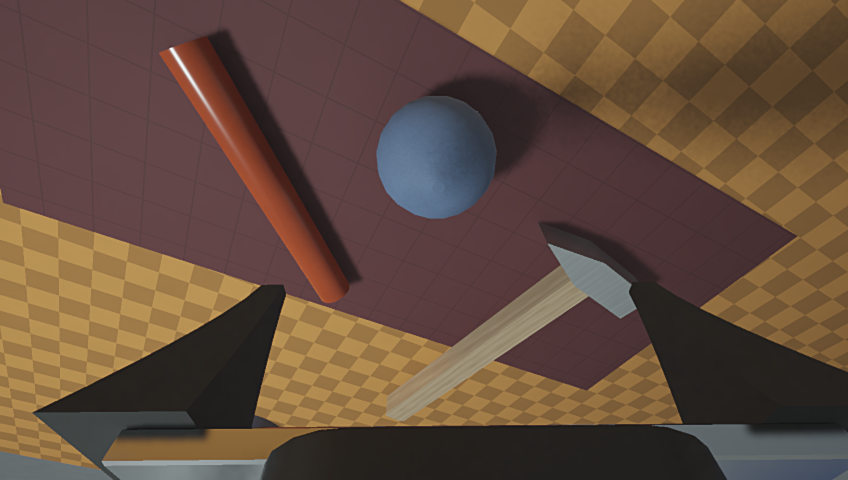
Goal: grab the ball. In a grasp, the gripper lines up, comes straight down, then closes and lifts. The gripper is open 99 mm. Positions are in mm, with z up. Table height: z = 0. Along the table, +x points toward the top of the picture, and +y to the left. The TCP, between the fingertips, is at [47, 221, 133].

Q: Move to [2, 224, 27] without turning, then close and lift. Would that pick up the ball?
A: No.

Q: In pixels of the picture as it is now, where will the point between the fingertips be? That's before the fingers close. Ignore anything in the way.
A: [434, 217]

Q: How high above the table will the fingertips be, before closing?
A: 27 mm

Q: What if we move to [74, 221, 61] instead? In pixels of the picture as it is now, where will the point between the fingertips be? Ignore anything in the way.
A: [447, 114]

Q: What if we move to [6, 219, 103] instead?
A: [451, 307]

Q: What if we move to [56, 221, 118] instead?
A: [455, 233]
